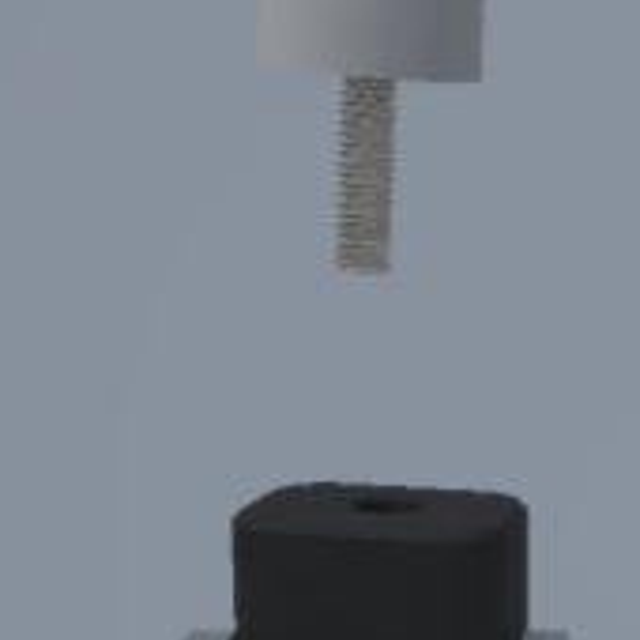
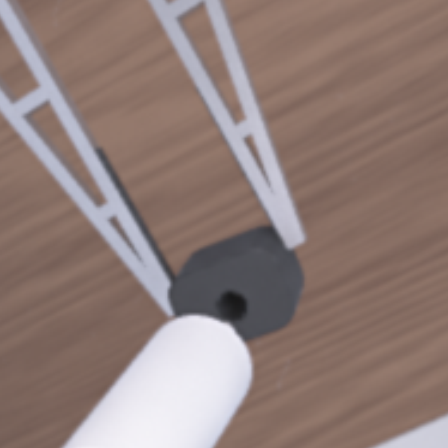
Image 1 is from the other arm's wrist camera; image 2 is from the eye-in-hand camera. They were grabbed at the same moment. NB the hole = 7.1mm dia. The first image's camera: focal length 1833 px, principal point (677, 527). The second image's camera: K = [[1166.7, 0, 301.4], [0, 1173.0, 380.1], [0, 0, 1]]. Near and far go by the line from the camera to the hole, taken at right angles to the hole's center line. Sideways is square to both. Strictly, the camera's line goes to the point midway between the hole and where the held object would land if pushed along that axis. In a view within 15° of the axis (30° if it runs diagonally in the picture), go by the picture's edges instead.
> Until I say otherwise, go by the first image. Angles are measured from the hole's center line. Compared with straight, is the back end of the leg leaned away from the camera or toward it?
Toward the camera

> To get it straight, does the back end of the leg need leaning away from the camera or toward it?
Away from the camera

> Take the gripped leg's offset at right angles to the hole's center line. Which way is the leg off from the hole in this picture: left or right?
left

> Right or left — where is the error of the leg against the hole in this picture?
Left

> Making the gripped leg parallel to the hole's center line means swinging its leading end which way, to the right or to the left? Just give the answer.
right

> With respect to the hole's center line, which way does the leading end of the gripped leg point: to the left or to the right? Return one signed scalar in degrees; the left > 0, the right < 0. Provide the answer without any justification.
3
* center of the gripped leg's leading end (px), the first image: (361, 268)
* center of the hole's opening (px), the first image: (389, 504)
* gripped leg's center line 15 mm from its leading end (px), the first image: (368, 112)
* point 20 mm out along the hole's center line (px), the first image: (386, 305)
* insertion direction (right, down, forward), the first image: [-0.02, 0.97, 0.23]
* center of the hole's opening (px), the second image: (231, 307)
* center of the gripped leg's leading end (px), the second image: (222, 335)
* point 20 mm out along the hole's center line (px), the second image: (217, 336)
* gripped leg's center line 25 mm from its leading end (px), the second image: (190, 378)
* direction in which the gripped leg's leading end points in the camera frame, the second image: [0.18, -0.37, 0.91]
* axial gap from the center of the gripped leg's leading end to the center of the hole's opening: 24 mm
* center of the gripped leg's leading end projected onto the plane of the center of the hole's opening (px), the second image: (238, 300)
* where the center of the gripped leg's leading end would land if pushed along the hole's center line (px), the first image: (365, 504)
